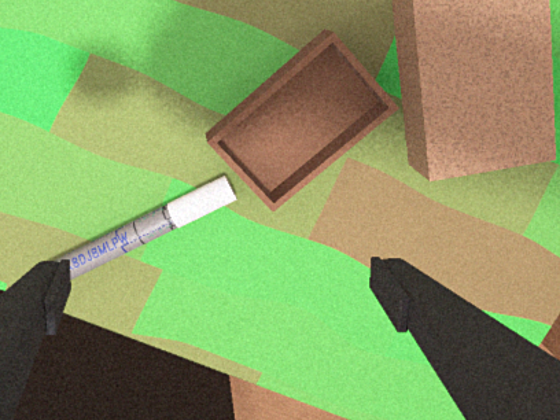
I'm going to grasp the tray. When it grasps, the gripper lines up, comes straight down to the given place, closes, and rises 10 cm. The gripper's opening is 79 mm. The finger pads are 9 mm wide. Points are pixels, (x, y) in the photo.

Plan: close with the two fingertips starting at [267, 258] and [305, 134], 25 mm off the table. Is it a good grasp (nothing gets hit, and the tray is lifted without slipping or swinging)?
No
